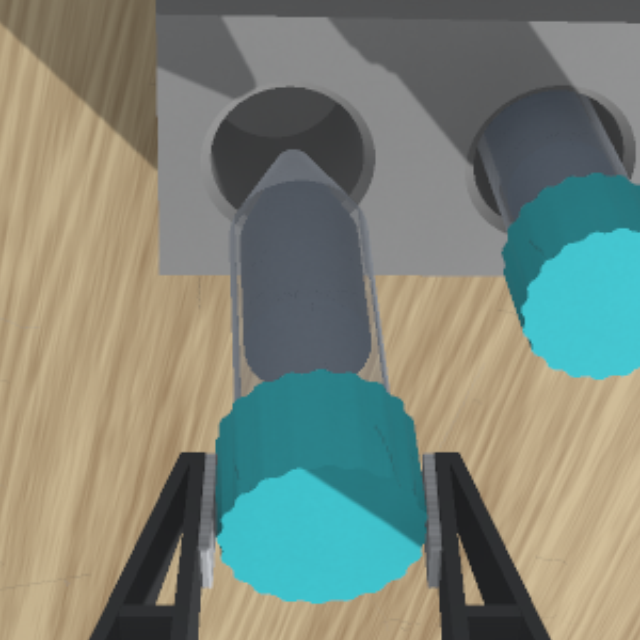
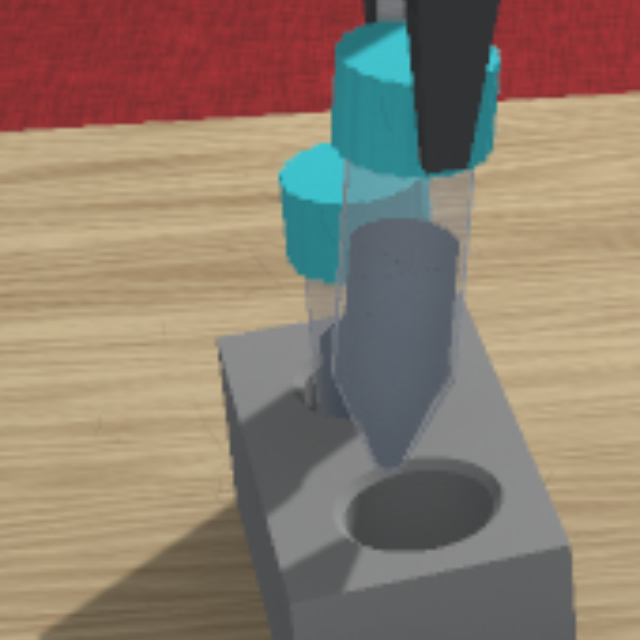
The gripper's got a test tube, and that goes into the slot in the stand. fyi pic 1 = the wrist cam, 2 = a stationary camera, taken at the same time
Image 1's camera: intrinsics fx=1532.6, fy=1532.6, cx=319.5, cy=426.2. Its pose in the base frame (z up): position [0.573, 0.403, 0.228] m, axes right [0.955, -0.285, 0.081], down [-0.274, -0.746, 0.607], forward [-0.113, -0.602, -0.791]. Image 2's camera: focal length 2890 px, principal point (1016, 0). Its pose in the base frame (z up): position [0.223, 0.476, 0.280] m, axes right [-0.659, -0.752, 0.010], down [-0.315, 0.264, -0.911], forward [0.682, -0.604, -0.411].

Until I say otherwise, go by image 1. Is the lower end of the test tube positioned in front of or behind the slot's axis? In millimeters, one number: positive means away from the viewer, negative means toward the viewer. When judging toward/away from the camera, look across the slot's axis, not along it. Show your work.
Image 1: tip at (292, 162), slot at (288, 163)
Image 2: tip at (387, 465), slot at (418, 503)
Let g be the gap along the axis, d the offset away from image 1's camera, and s the offset to the right in image 1
s ≈ 0.6 mm
In image 1 it looks 0.1 mm out along the axis: 0.47 g + 0.88 d = 0.1
In image 2 it looks 6.0 mm out along the axis: 0.83 g + 0.17 d + 0.53 s = 6.0
Solving: g = 7.7 mm, d = -4.0 mm
Answer: -4.0
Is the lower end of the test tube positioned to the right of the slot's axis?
yes
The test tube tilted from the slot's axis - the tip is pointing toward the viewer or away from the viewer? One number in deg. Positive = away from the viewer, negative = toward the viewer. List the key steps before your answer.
If it were straight, the test tube would be seen about 28° from end-on
It's seen about 36° from end-on
Its rear end leans 36 - 28 = 8° away from the viewer, so its tip points toward the viewer
Answer: -8
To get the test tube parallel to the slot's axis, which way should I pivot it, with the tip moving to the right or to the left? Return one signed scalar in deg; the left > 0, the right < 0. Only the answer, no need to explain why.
2
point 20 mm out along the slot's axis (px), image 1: (297, 234)
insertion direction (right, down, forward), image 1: [-0.08, -0.61, 0.79]
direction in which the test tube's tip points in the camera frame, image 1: [-0.06, -0.71, 0.70]
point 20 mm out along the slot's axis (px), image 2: (408, 389)
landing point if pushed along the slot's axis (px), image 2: (391, 508)
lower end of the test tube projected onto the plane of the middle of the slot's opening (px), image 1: (289, 137)
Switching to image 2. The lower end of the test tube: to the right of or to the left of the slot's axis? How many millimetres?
left, 4.0 mm
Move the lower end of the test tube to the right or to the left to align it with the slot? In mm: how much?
right, 4.0 mm
